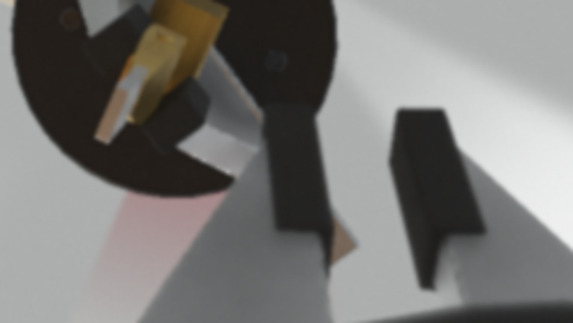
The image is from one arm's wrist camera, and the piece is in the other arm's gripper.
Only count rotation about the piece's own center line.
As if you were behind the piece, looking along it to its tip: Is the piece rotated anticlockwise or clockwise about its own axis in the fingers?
clockwise
